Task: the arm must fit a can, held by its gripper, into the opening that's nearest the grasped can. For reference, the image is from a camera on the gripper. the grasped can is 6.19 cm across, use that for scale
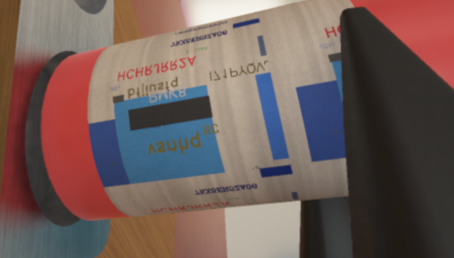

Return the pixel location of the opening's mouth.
(75, 133)
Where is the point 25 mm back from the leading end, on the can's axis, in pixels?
(148, 122)
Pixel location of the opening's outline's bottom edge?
(75, 223)
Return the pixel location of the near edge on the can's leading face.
(40, 136)
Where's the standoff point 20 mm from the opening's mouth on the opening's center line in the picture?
(124, 130)
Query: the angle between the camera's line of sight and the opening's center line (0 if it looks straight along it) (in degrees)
63.5 degrees
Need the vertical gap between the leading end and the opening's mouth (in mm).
5.7 mm
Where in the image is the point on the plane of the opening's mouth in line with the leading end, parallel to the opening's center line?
(75, 133)
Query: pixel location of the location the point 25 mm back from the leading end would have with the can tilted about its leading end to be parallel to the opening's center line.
(151, 129)
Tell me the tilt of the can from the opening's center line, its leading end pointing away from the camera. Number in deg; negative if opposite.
+6.3
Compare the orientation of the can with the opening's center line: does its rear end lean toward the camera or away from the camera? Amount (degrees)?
toward, 6.3 degrees
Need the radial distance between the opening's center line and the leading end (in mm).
0.3 mm
